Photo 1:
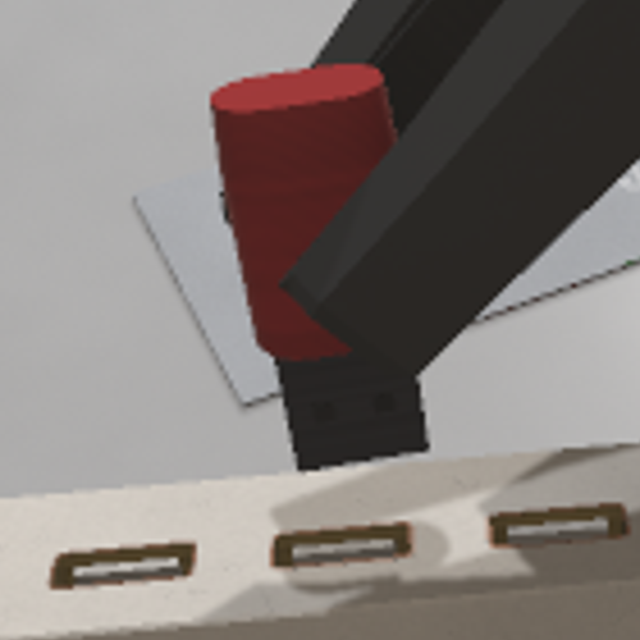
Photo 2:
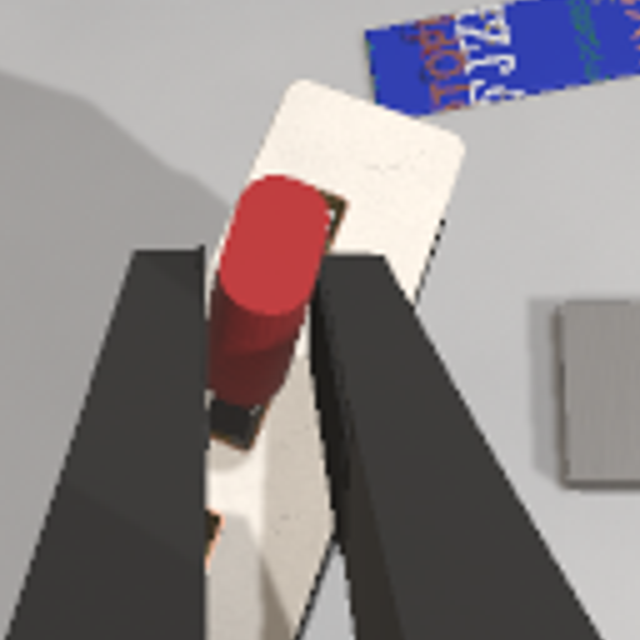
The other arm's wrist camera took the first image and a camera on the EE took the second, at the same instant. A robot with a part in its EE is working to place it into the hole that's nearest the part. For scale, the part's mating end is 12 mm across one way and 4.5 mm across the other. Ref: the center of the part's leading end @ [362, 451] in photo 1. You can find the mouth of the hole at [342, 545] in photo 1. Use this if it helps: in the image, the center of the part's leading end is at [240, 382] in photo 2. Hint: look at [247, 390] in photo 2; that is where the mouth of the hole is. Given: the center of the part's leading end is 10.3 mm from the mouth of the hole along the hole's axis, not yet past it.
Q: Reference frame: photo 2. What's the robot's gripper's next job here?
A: Swing the part's back end 2 deg left, pivoting on its leading end. Roll it 6 deg clockwise, as seen from its back end. Shift the part 0.9 mm right and 2.9 mm away from the camera. Then guide it straight in.
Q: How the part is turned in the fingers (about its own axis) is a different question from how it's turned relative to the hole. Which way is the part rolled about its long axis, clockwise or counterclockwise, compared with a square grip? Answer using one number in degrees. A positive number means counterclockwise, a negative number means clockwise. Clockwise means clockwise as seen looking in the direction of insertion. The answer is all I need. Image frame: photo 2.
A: -17
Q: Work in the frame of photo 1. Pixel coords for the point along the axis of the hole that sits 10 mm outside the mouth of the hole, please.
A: [328, 455]
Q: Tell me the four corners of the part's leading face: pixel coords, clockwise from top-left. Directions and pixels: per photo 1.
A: [294, 450], [424, 428], [430, 452], [297, 474]
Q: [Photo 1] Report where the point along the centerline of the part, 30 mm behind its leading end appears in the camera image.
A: [304, 132]
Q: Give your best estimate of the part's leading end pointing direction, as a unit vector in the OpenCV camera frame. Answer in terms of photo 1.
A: [0.08, 0.82, 0.57]
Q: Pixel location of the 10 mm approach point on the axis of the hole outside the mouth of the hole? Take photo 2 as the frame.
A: [252, 358]
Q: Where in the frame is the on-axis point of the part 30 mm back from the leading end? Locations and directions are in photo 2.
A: [270, 261]
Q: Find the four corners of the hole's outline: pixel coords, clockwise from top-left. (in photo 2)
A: [246, 332], [289, 349], [248, 452], [204, 433]
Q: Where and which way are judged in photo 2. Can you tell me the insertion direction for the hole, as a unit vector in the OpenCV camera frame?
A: [0.00, 0.58, 0.81]
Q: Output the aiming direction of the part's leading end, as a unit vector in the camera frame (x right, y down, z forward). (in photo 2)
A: [-0.05, 0.60, 0.80]
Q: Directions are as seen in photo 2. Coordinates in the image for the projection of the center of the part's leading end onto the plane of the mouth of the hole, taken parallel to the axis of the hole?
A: [236, 414]
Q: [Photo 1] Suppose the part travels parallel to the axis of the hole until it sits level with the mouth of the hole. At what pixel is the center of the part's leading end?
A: [374, 543]
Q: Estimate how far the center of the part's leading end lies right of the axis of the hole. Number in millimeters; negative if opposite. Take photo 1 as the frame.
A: 3.0
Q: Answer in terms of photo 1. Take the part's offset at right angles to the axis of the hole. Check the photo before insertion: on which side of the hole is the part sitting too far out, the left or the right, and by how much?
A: The right, 3.0 mm
